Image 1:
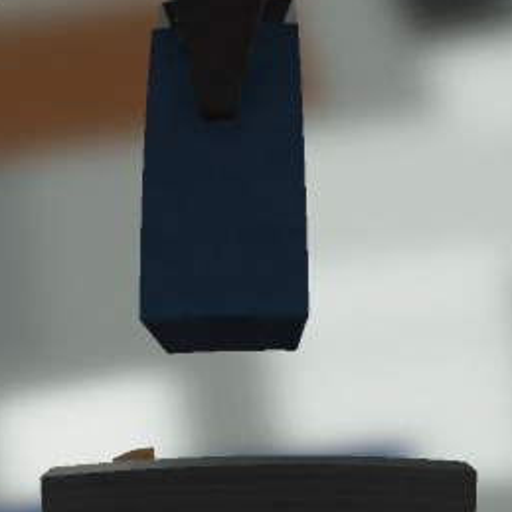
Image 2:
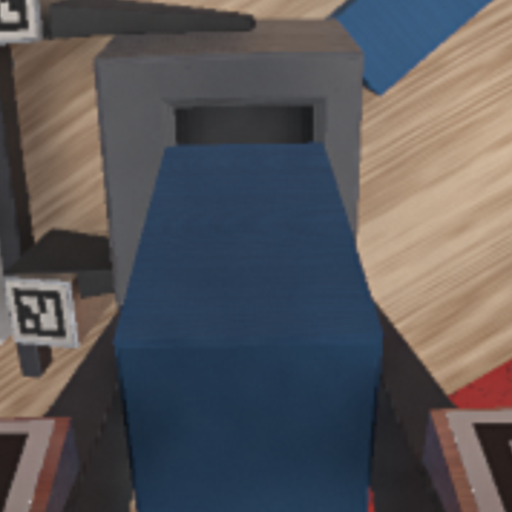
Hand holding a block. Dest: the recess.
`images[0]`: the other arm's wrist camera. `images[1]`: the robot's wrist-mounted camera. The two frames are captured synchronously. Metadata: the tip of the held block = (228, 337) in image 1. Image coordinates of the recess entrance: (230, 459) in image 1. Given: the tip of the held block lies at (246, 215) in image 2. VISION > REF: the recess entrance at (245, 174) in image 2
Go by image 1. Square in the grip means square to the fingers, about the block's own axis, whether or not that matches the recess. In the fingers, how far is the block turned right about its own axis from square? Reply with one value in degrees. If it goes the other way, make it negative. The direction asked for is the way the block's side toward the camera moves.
0
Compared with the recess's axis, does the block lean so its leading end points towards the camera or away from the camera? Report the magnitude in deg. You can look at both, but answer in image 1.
0 degrees
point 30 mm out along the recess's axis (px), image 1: (227, 277)
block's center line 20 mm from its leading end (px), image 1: (227, 224)
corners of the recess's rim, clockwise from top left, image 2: (173, 110), (314, 107), (312, 235), (180, 238)
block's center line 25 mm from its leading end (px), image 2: (247, 289)
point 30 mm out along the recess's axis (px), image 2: (246, 242)
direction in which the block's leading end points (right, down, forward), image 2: [-0.01, -0.55, 0.83]
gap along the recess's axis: 19.8 mm
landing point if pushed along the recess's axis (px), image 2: (245, 173)
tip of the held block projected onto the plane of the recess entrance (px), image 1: (230, 459)
